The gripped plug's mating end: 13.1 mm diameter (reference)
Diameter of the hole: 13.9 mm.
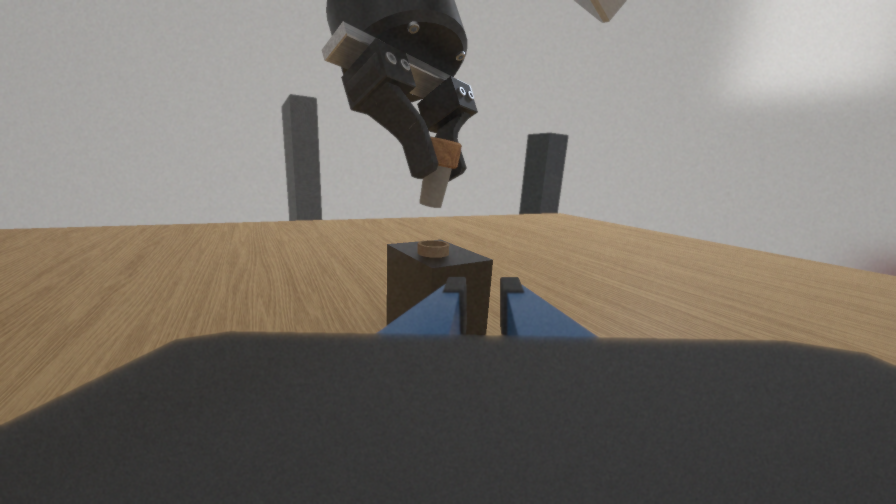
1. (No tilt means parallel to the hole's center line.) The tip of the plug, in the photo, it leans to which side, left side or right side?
left

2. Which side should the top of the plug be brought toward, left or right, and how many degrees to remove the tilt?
Left, 9°

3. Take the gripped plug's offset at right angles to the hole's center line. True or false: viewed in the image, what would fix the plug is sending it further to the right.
True

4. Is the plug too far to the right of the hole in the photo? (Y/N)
N

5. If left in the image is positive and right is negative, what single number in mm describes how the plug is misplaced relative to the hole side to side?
+2.6 mm
